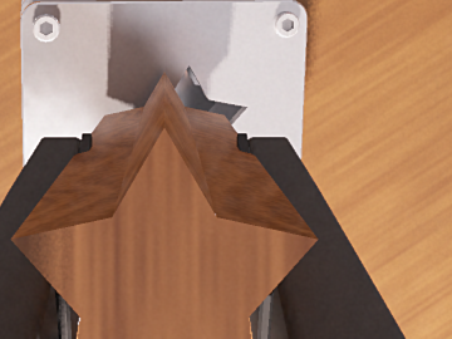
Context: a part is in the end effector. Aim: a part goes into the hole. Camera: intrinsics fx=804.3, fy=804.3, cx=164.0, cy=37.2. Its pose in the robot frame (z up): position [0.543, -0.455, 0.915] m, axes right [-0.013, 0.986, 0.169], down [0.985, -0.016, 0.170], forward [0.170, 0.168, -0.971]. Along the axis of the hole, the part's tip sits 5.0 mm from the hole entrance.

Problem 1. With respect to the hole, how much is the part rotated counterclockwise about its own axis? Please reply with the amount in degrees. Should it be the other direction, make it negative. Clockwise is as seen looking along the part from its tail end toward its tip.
-0.1

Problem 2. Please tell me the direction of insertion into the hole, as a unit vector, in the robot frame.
[0.00, 0.00, -1.00]

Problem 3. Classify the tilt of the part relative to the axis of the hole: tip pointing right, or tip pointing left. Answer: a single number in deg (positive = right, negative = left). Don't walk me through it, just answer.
9.6

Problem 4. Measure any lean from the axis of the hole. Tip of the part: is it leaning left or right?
Right.

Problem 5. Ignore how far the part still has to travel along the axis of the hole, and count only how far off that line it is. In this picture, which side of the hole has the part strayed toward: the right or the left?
It has strayed toward the left.

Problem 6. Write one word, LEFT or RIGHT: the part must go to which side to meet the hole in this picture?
RIGHT

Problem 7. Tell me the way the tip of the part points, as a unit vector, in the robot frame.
[0.17, 0.17, -0.97]

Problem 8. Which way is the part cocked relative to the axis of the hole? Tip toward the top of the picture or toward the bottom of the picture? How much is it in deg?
down, 9.8°

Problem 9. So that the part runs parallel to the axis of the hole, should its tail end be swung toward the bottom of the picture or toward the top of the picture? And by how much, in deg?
down, 9.8°
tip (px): (164, 134)
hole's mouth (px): (187, 128)
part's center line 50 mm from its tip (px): (164, 172)
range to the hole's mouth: 18.8 cm
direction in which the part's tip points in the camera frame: [0.00, 0.00, 1.00]
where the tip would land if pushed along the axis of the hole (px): (160, 128)
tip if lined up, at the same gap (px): (192, 134)
